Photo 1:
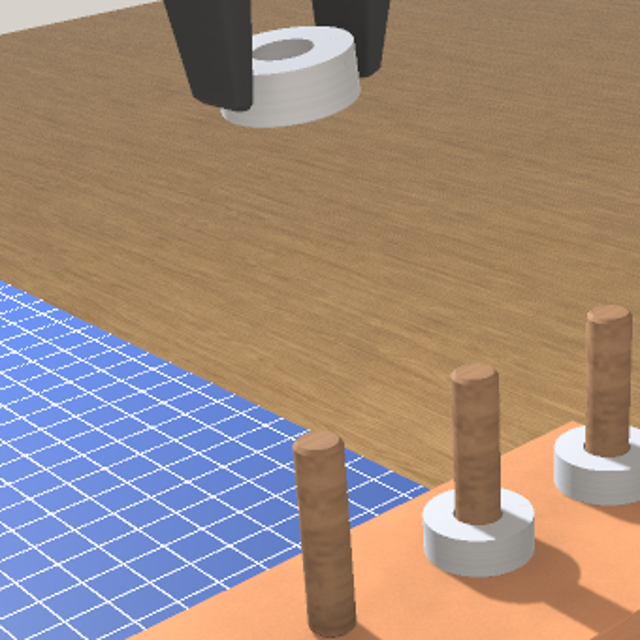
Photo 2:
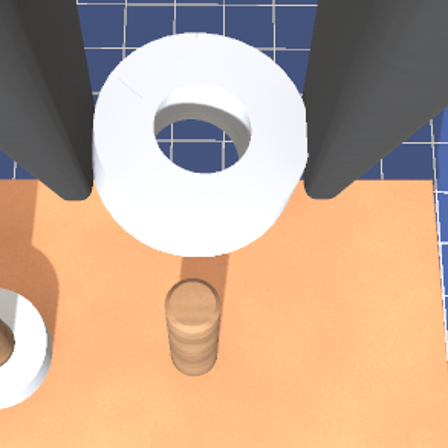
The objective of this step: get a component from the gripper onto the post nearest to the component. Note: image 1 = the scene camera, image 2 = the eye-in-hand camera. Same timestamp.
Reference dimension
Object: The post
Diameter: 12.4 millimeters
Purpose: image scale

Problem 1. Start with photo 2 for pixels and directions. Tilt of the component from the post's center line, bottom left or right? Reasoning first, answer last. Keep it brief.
Bottom at x=193, y=160
10 mm back along its center line: x=201, y=132
If it were straight, that would be at x=193, y=133
The difference has a component of 8.5 px right
At about 7.26 px/mm, that's 8.5 / 7.26 = 1.2 mm
Its tail end leans asin(1.2 / 10) = 7° that way, so its bottom points left
Final answer: Left
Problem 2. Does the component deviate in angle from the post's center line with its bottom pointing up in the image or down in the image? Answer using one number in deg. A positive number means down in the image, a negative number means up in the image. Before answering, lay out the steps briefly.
Bottom at x=193, y=160
10 mm back along its center line: x=201, y=132
If it were straight, that would be at x=193, y=133
The difference has a component of 1.6 px up in the image
At about 6.66 px/mm, that's 1.6 / 6.66 = 0.2 mm
Its tail end leans asin(0.2 / 10) = 1° that way, so its bottom points down in the image
Final answer: 1
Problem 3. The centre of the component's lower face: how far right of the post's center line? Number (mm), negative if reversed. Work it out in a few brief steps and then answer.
Bottom at x=193, y=160, post at x=192, y=304
Gap along the axis ≈ 81.3 mm
Pushed straight on, it lands at x=195, y=300
Its miss has a component of 3.2 px right
Scale that way ≈ 4.58 px/mm
Offset = 3.2 / 4.58 = 0.7 mm
Final answer: 0.7
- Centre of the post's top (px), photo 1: x=318, y=440
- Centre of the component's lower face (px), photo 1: x=290, y=101
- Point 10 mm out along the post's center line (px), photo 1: x=315, y=402
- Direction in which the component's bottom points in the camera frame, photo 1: [0.15, 0.84, 0.53]
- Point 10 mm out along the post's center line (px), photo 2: x=192, y=292
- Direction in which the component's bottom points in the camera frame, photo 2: [-0.09, 0.37, 0.92]
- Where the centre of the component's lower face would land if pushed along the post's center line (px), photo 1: x=317, y=442
